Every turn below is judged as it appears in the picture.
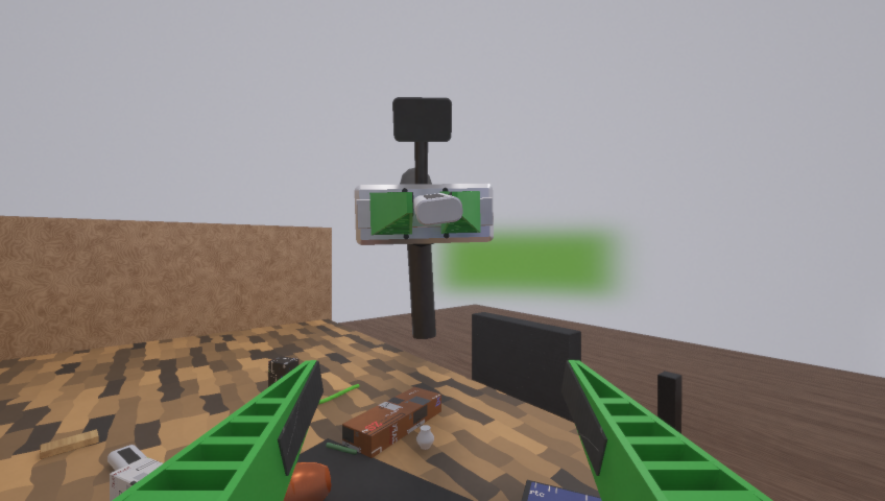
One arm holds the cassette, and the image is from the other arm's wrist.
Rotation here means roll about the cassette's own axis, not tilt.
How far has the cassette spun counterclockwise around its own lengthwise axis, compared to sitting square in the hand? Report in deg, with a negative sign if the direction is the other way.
7
